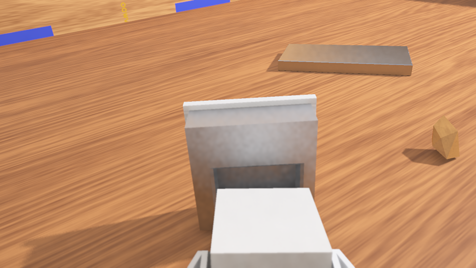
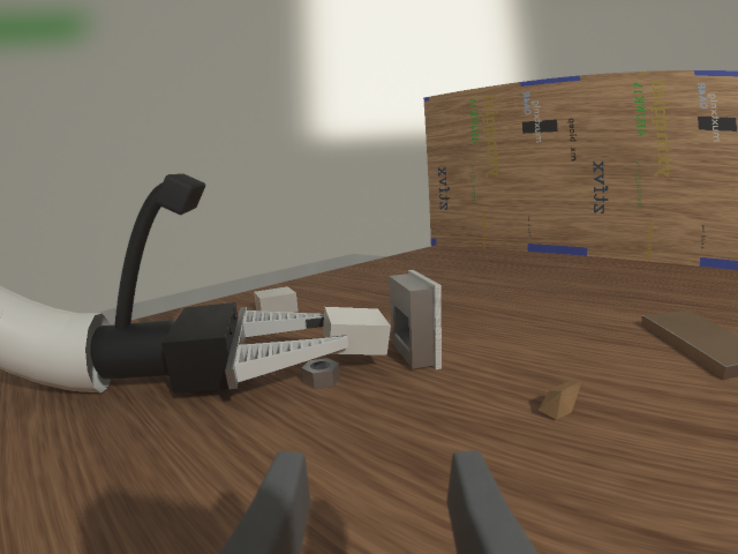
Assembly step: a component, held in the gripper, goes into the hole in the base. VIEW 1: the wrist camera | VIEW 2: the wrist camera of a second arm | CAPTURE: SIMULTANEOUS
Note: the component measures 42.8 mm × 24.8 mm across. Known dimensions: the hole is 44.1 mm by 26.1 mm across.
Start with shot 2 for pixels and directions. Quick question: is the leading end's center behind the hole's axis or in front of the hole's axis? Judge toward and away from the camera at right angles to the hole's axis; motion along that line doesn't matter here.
in front

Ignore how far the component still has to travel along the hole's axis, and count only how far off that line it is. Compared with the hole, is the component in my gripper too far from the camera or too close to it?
It's too close to the camera.

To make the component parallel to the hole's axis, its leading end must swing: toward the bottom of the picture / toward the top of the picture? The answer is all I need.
up

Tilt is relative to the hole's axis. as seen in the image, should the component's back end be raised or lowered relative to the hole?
it should be lowered.

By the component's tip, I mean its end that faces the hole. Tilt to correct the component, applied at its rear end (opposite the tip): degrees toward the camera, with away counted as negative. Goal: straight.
-3°

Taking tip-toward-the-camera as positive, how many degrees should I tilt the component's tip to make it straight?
3 degrees

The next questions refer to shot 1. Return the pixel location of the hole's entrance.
[257, 189]

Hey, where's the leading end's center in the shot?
[262, 211]

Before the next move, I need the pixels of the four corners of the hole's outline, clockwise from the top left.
[212, 170], [300, 165], [299, 206], [217, 210]

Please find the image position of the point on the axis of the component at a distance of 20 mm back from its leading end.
[265, 236]

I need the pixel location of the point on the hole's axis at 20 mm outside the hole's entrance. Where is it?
[259, 215]

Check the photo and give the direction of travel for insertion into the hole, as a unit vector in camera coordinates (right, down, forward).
[0.00, -0.49, 0.87]

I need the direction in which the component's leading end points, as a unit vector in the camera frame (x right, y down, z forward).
[0.00, -0.35, 0.94]

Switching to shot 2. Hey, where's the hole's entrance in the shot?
[400, 326]

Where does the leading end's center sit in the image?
[382, 330]

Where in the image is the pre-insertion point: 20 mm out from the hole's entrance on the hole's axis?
[378, 329]

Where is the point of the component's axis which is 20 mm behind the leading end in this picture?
[358, 330]

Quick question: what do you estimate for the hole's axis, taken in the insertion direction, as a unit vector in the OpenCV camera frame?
[0.98, -0.10, 0.20]

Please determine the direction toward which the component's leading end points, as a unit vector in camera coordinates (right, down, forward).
[0.97, 0.06, 0.23]

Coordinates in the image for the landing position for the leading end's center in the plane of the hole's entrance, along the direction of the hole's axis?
[401, 328]

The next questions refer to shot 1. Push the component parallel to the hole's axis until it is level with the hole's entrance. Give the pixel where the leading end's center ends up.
[260, 190]

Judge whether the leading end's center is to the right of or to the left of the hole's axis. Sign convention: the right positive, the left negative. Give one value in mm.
2

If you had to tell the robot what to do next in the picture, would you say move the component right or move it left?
I'd say move it left.

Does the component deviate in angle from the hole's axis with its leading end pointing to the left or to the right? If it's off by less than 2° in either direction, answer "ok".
ok
